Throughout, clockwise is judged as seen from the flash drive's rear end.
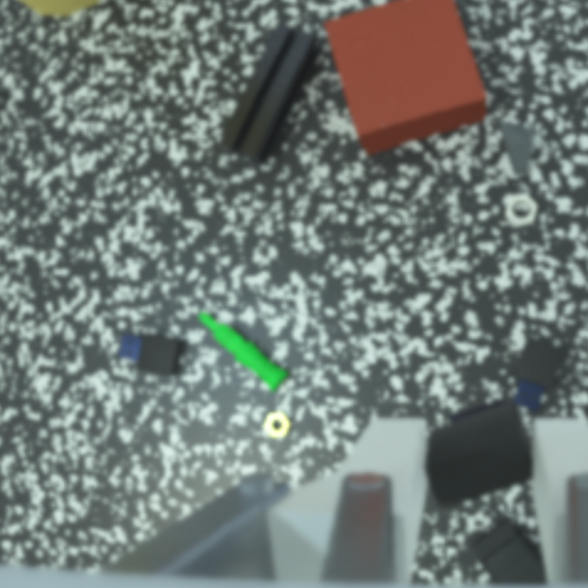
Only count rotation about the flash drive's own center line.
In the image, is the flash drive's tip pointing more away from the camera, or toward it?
Away
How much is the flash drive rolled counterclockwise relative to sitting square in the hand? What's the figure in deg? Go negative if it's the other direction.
19.8
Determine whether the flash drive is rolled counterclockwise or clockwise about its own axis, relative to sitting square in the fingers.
Counterclockwise
